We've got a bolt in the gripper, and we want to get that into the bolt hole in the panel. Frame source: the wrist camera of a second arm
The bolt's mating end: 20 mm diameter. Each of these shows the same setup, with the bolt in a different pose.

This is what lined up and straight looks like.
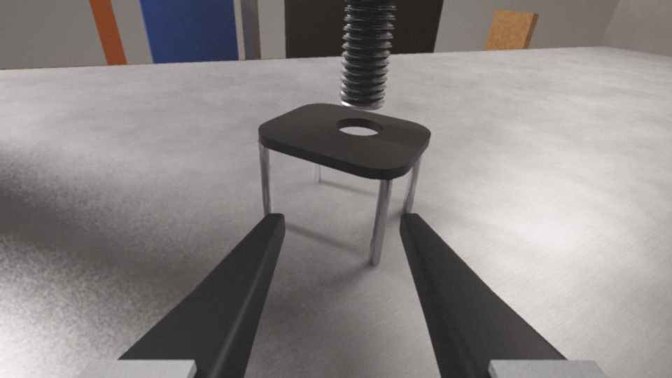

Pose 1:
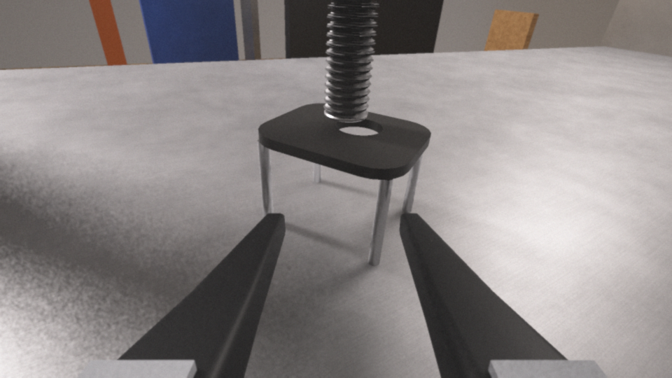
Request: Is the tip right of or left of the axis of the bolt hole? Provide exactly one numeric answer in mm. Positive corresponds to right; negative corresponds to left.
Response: -6.5
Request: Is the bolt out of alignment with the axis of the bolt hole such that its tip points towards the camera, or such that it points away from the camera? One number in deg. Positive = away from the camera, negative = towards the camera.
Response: 0.0
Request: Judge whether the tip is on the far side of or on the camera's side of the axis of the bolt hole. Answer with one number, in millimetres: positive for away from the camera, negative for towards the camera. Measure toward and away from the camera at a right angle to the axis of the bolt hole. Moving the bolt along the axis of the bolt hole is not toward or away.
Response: 0.7
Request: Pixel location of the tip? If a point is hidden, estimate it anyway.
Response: x=345, y=115

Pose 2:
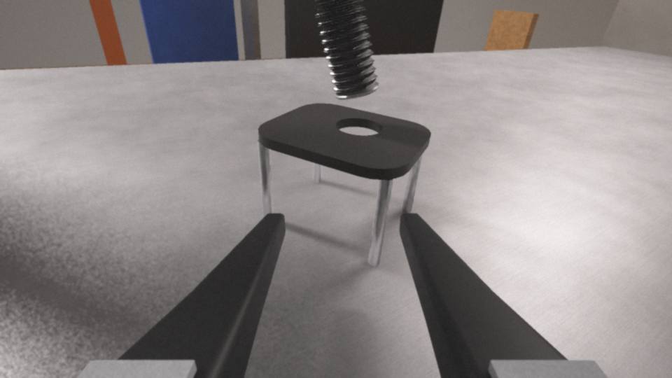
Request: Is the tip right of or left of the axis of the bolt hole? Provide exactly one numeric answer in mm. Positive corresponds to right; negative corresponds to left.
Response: -2.3
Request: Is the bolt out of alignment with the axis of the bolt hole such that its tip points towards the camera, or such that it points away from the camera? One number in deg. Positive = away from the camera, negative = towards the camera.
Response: -1.1
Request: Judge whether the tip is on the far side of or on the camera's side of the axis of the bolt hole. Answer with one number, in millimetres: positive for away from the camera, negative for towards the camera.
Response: 2.1
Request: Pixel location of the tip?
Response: x=356, y=92

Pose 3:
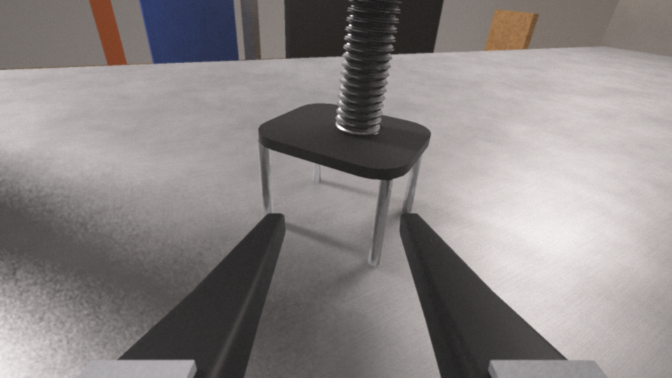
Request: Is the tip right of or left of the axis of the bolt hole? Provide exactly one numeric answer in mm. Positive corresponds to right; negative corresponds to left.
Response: -0.9
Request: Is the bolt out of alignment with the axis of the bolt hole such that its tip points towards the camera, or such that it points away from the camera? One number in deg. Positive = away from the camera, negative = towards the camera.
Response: 1.0
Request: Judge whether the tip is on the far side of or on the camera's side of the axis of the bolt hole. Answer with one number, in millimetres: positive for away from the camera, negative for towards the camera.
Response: -3.5
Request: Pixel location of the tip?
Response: x=357, y=127

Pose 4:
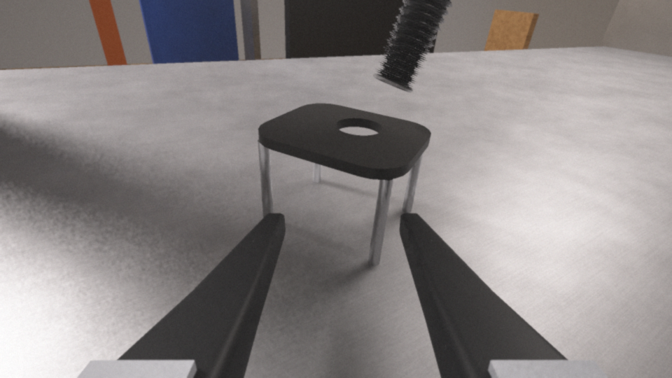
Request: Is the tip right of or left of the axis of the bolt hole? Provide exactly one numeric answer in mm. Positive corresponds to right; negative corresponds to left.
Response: 12.5
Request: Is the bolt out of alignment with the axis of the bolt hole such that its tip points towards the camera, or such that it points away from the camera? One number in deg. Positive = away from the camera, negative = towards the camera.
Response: -9.6
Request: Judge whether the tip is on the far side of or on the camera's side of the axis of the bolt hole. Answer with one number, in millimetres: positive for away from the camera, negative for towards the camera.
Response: 11.4
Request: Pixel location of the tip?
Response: x=392, y=84

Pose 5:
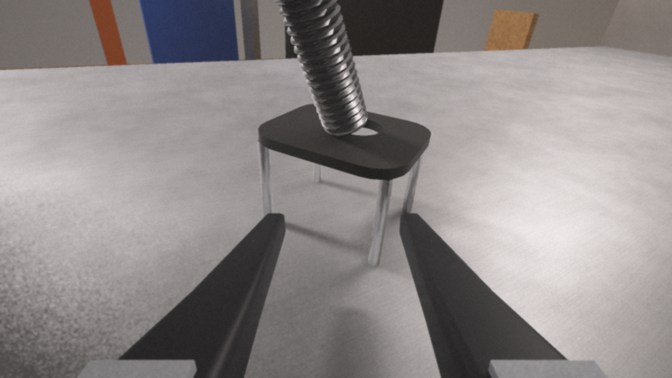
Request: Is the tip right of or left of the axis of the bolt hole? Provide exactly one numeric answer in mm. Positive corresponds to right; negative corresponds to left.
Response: -6.0
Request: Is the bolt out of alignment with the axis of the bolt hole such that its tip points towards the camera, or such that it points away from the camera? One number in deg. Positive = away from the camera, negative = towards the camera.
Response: 17.4
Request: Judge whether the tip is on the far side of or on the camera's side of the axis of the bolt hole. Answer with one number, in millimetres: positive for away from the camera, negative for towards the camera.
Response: -7.0
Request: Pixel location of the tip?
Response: x=345, y=122

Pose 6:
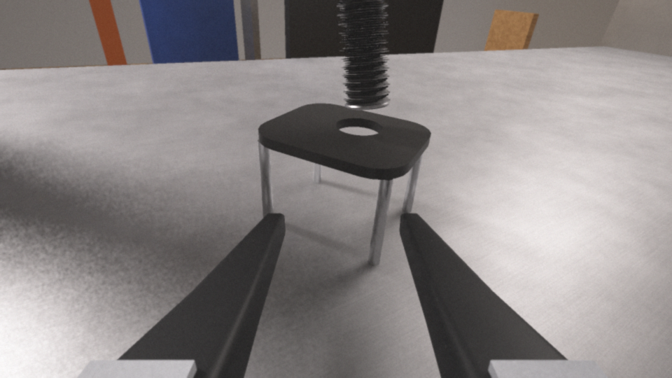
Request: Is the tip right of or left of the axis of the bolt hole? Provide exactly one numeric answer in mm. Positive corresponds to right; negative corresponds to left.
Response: 2.6
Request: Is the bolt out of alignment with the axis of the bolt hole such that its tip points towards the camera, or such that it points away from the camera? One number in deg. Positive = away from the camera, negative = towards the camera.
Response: -6.4
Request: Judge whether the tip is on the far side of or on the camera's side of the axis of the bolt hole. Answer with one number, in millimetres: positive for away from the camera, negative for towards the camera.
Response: -2.3
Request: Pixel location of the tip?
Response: x=367, y=105

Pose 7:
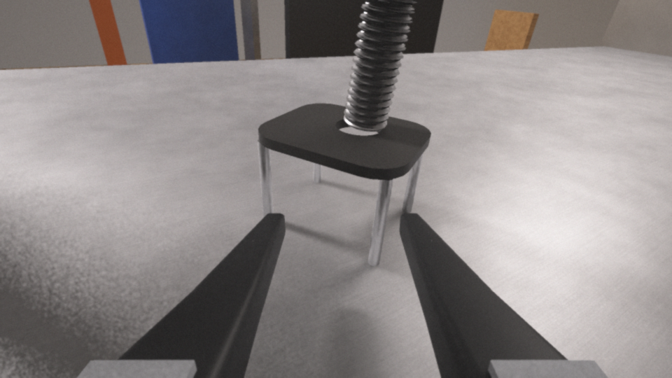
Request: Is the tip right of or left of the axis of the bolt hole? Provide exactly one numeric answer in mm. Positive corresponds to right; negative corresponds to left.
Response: 2.3
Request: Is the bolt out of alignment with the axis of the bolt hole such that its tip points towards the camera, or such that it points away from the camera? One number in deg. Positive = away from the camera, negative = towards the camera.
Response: 4.3
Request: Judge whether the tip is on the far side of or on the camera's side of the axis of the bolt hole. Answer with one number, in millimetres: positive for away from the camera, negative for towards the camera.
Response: 0.6
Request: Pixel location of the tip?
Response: x=364, y=122
